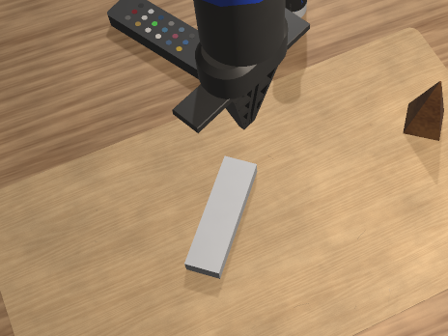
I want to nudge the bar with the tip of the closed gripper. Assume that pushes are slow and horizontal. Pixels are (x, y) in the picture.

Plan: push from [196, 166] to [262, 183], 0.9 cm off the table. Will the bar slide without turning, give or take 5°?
No.

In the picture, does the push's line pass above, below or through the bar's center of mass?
Above it

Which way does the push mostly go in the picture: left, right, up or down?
right
